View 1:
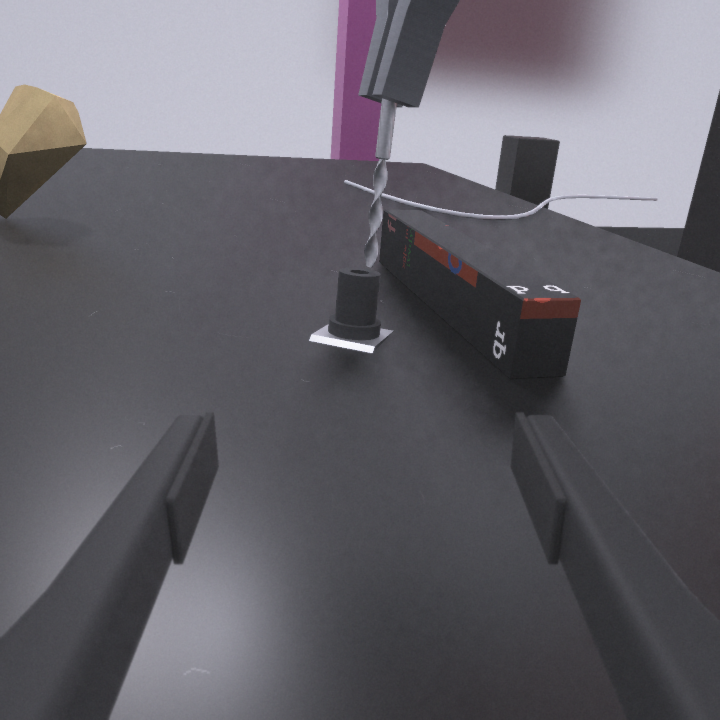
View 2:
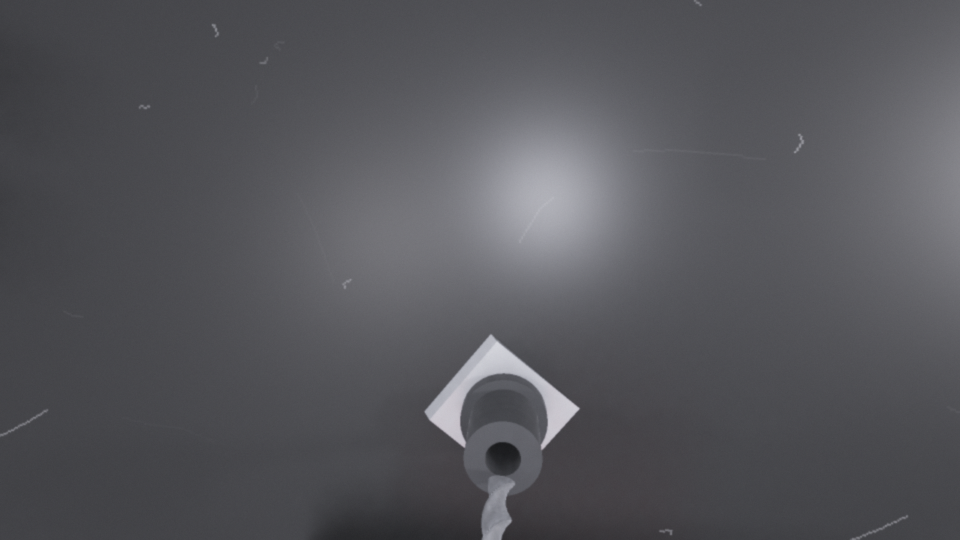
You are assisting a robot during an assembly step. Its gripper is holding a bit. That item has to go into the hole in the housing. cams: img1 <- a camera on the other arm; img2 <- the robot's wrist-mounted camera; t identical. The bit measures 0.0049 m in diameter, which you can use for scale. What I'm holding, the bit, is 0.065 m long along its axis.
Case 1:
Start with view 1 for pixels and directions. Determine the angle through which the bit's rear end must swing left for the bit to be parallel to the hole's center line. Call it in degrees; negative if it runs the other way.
1.1
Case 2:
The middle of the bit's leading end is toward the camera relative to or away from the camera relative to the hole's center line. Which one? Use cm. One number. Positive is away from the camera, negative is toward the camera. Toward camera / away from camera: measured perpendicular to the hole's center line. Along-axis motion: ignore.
0.1
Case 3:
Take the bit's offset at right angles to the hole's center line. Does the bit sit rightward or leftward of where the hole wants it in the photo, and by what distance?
Rightward, 3 mm
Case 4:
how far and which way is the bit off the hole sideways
3 mm right
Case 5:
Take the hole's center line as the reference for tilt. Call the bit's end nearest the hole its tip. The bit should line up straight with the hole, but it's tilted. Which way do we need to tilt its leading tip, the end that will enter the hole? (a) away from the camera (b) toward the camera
b
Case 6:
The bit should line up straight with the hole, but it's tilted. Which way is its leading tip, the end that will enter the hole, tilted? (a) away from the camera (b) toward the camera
a
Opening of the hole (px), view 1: (359, 272)
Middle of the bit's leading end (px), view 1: (369, 265)
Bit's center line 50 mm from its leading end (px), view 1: (388, 113)
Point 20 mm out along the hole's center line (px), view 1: (365, 213)
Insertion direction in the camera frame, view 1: [-0.10, 0.94, 0.31]
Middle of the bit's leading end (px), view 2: (501, 481)
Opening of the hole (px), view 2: (502, 458)
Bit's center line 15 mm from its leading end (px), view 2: (495, 526)
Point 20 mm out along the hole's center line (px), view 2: (501, 516)
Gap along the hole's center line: 0.2 cm
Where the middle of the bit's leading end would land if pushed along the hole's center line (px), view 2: (501, 475)
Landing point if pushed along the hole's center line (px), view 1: (368, 272)
